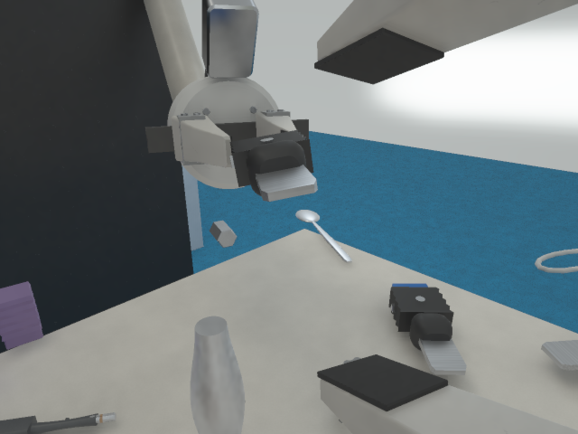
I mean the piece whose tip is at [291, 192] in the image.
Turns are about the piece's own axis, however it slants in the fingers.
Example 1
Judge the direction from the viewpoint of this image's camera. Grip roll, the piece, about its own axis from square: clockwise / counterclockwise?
Counterclockwise
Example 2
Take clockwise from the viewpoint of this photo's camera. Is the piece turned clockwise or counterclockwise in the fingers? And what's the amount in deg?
Counterclockwise, 8 deg
